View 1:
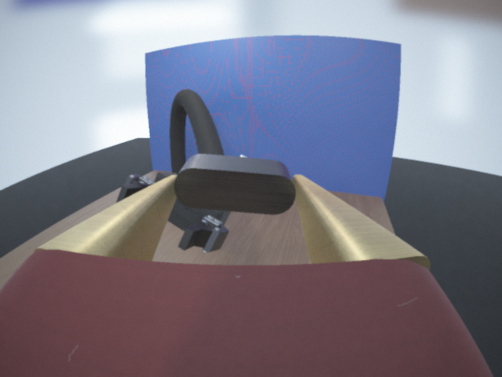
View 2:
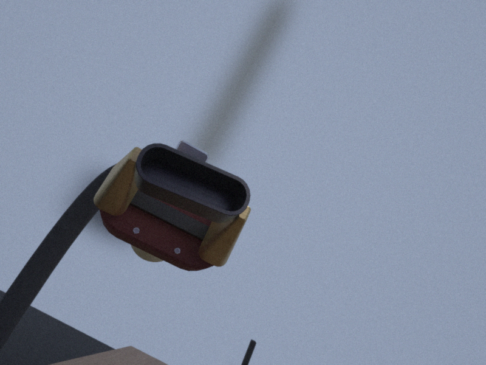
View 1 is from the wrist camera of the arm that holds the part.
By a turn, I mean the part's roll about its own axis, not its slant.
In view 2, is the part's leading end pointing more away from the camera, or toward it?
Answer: Toward
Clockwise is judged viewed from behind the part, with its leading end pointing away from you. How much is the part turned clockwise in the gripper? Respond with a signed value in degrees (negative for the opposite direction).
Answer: 5
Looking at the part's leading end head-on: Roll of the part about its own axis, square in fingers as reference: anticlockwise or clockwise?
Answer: Anticlockwise
